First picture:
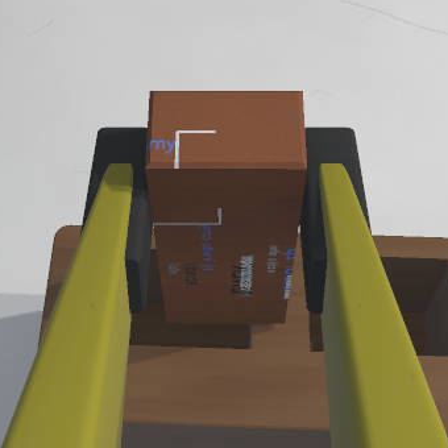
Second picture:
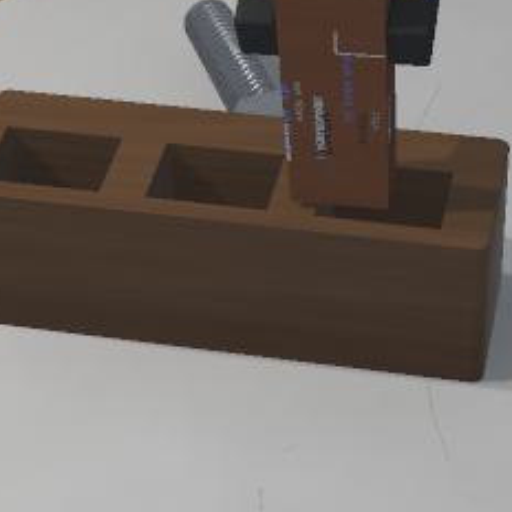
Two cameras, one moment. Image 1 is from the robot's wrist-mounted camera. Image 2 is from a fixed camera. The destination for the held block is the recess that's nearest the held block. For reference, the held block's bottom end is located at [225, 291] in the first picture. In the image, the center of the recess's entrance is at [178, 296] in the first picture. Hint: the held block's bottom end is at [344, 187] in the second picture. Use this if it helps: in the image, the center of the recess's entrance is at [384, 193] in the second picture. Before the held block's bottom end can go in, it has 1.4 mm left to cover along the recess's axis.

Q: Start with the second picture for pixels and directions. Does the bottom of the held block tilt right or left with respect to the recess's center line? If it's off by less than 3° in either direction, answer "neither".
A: neither
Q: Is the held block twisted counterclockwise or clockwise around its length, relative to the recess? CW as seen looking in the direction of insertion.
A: Counterclockwise
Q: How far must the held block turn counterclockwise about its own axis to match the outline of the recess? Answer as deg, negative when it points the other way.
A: -2
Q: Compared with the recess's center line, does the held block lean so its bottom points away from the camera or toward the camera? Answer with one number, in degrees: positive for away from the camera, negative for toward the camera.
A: 2
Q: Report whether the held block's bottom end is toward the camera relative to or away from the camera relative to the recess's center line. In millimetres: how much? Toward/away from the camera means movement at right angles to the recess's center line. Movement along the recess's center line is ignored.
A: Away, 1.1 mm
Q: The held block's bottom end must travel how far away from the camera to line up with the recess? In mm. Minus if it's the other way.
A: -1.1
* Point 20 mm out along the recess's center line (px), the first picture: [174, 259]
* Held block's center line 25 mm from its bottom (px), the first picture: [225, 240]
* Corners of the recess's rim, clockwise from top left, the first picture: [109, 247], [253, 252], [251, 349], [99, 343]
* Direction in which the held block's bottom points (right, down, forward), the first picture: [0.00, 0.59, 0.81]
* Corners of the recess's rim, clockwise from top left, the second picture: [331, 159], [453, 172], [440, 229], [314, 215]
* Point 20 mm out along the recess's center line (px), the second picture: [383, 129]
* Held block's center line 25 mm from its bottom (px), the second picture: [340, 107]
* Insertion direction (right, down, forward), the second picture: [0.03, 0.65, 0.76]
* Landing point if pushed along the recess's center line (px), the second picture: [344, 192]
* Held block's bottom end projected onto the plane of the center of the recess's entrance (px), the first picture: [225, 294]
